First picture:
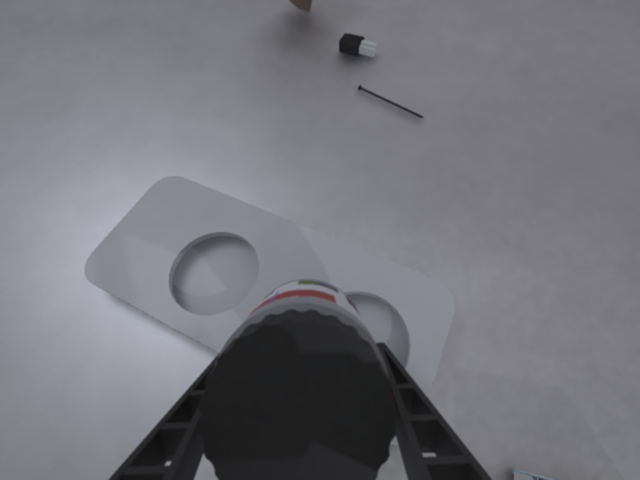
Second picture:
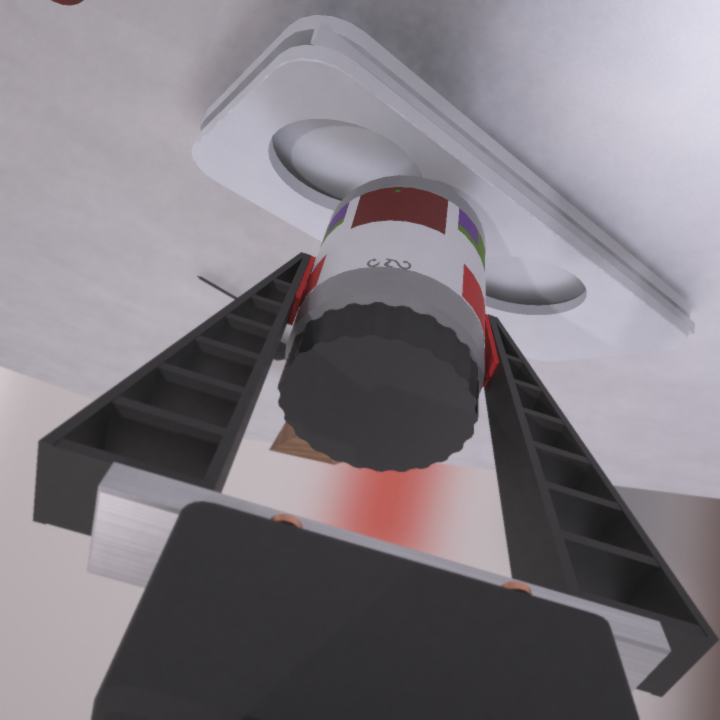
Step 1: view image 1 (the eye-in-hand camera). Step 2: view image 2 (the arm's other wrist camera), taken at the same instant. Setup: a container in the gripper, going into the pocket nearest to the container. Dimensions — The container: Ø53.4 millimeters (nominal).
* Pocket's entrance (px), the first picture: x=358, y=339
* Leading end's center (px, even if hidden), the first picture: x=307, y=333
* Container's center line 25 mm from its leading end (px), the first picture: x=305, y=351
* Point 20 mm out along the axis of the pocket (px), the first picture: x=361, y=330
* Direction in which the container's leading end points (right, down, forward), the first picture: [-0.01, 0.00, 1.00]
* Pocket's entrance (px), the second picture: x=345, y=173
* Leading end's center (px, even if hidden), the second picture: x=405, y=245
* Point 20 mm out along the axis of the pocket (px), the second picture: x=330, y=224
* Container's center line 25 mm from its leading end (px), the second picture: x=397, y=290
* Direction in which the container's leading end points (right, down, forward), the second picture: [0.15, -0.69, 0.71]
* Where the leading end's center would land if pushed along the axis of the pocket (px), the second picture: x=417, y=196
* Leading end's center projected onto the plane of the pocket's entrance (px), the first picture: x=309, y=341
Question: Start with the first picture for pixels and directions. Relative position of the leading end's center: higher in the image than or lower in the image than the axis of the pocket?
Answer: Lower
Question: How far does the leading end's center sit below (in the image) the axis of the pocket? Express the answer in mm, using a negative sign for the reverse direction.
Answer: 0.8
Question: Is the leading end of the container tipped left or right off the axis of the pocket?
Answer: Left
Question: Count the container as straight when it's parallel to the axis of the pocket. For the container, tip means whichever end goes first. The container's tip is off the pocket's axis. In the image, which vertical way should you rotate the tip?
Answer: Down
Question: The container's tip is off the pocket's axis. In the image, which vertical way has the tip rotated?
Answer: Up
